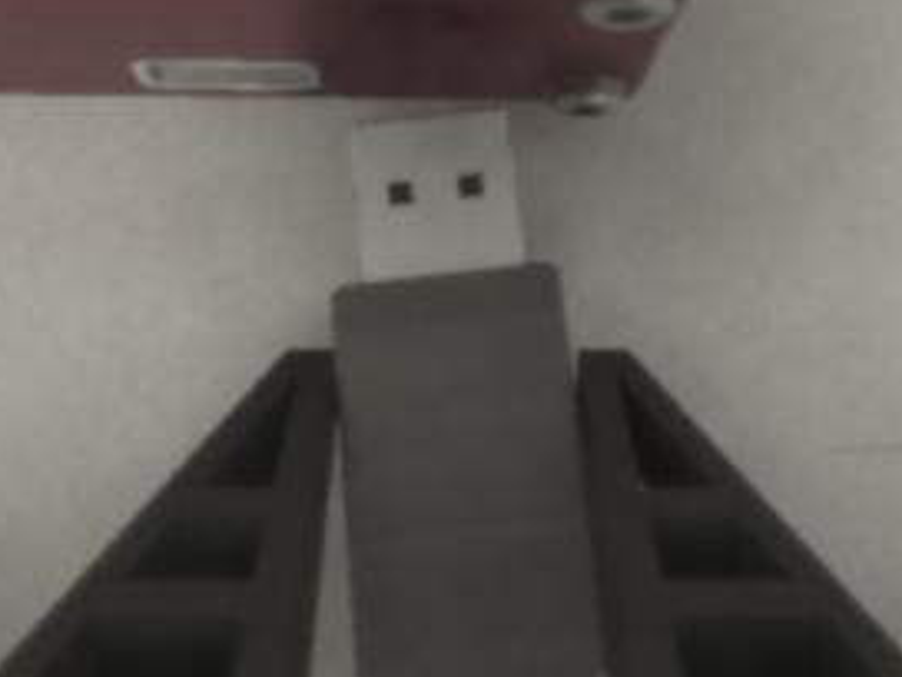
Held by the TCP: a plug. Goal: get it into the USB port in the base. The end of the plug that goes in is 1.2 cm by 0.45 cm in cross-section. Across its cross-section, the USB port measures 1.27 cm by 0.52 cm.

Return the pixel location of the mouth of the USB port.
(227, 75)
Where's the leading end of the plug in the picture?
(428, 122)
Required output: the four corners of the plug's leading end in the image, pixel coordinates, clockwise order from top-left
(350, 123), (505, 106), (503, 121), (354, 137)
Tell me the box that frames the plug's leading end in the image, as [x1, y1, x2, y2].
[350, 106, 505, 137]
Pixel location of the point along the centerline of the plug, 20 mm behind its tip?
(456, 397)
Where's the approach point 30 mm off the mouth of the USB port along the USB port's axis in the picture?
(194, 484)
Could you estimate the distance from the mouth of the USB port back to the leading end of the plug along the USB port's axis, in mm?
4.5
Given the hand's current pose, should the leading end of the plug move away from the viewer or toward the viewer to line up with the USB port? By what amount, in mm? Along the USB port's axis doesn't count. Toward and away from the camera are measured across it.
4.0 mm away
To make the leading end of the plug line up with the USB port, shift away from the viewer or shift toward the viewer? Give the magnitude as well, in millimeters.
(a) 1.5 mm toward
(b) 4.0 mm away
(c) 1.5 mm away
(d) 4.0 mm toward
b
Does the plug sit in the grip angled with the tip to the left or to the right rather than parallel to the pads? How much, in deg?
6° left
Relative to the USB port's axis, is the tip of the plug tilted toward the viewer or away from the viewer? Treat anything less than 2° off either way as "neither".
neither
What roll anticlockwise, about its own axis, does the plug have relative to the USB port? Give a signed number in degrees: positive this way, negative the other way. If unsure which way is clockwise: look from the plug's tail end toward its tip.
2
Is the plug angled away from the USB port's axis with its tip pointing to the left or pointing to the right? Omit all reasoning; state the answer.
left
